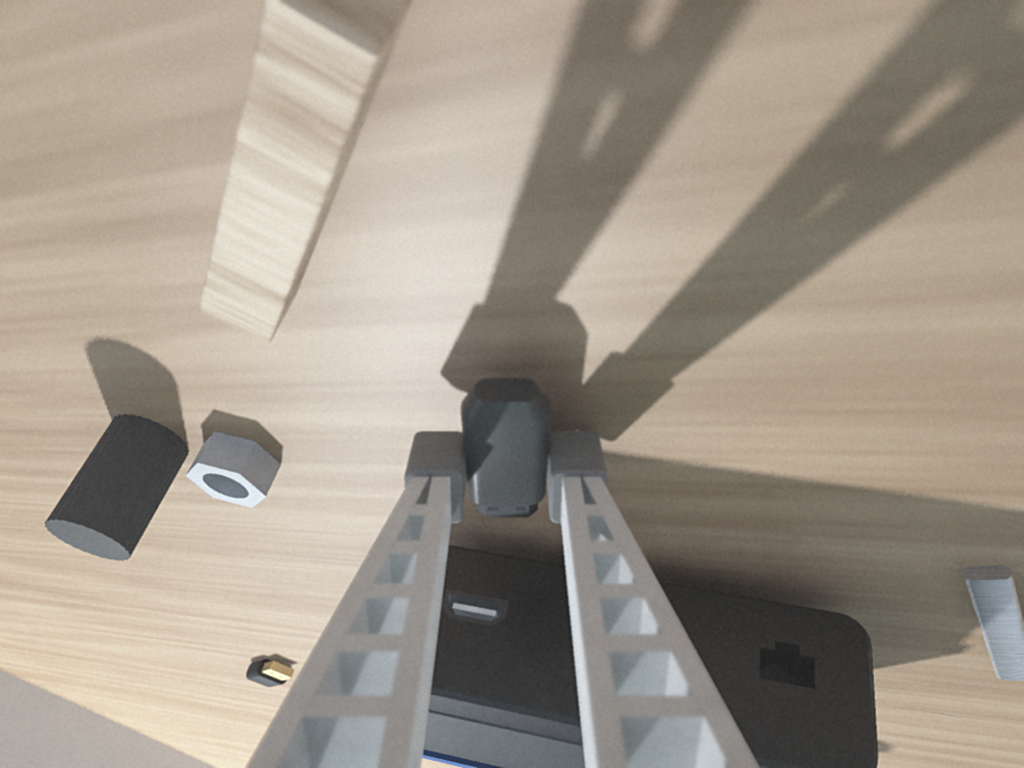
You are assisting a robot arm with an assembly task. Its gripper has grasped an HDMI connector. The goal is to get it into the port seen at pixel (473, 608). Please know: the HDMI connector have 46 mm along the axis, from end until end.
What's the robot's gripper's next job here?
Tilt the HDMI connector's back end 4 deg left and 2 deg away from the camera, pivoting on its tip. Turn it 13 deg clockwise, as seen from its back end. Shift the HDMI connector 13.5 mm left and 8.0 mm towards the camera. Then guide it straight in.
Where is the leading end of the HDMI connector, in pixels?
(507, 509)
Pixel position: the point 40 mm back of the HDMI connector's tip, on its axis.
(506, 408)
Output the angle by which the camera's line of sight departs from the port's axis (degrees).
23 deg
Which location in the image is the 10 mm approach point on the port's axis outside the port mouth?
(468, 592)
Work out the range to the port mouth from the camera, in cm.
20.0 cm
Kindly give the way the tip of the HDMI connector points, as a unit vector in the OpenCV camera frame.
[0.00, 0.60, 0.80]
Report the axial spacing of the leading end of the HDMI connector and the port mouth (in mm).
30.5 mm
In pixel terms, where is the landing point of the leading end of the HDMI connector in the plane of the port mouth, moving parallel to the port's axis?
(517, 565)
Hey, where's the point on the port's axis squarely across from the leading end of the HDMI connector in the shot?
(456, 555)
